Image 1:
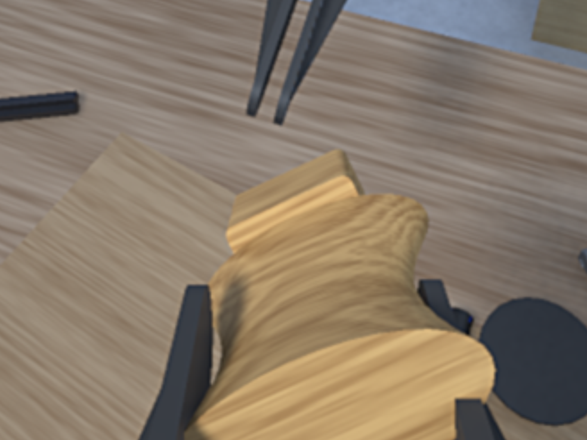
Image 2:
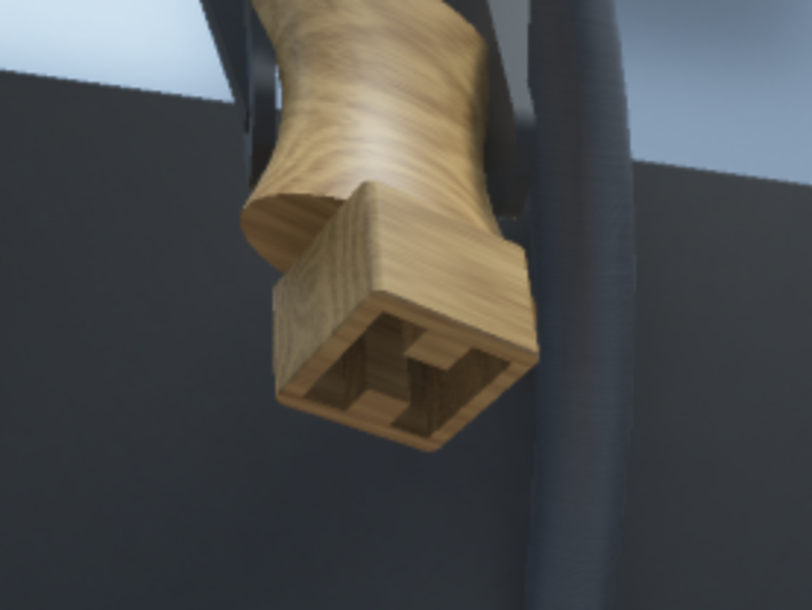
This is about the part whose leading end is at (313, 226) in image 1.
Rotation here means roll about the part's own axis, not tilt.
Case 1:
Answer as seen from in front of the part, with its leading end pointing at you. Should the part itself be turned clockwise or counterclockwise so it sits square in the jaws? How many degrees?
Counterclockwise, 23.7°
